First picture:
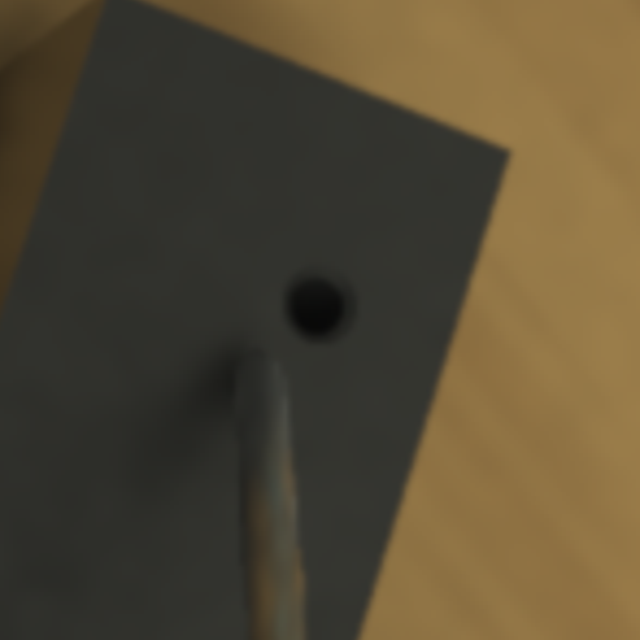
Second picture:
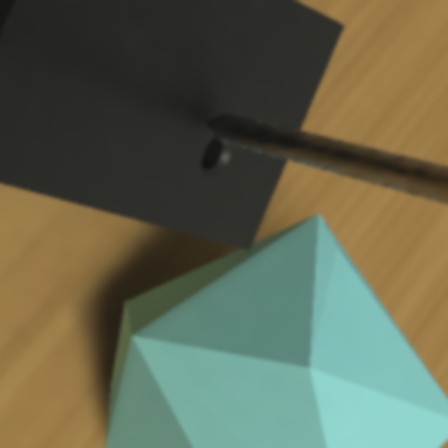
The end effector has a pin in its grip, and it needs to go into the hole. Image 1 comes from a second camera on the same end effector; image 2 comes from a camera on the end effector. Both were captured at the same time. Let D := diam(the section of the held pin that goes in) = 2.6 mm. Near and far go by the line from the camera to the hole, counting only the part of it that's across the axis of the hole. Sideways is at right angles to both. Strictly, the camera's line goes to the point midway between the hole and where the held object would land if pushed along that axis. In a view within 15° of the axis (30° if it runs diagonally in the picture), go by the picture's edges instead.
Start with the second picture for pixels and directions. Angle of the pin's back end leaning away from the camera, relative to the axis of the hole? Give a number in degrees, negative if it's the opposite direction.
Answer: -31

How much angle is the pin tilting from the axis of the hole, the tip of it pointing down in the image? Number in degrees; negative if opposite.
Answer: 4

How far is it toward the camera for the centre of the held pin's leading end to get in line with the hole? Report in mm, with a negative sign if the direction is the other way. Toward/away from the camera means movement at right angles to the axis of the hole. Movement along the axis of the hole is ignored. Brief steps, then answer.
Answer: The second picture: tip at (208, 122), hole at (216, 155)
The first picture: tip at (257, 352), hole at (319, 305)
Let g be the gap along the axis, d the offset away from the second picture's camera, and s the offset downward in the second picture
s ≈ -2.3 mm
In the second picture it looks -1.8 mm out along the axis: 0.83 g + 0.55 d = -1.8
In the first picture it looks 1.1 mm across the axis (down is positive): -0.74 d + 0.68 s = 1.1
Solving: g = 0.2 mm, d = -3.6 mm
Final answer: -3.6

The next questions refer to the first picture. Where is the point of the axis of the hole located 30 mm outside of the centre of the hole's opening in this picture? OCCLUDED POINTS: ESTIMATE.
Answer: (533, 224)

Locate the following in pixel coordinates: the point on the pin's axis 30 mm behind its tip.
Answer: (273, 597)

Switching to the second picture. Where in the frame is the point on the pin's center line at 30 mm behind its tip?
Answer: (376, 166)

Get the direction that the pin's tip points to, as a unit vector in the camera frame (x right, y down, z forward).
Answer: [-0.53, -0.03, 0.85]

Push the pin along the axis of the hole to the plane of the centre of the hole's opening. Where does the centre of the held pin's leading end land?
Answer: (206, 121)

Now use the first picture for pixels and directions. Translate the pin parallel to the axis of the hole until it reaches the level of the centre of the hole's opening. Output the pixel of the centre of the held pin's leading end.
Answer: (255, 353)

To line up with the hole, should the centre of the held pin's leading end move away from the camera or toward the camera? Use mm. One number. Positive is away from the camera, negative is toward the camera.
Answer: 4.1

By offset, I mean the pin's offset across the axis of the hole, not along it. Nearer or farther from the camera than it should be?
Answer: nearer

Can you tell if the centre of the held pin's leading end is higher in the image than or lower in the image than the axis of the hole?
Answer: lower

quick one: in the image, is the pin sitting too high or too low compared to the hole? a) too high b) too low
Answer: b
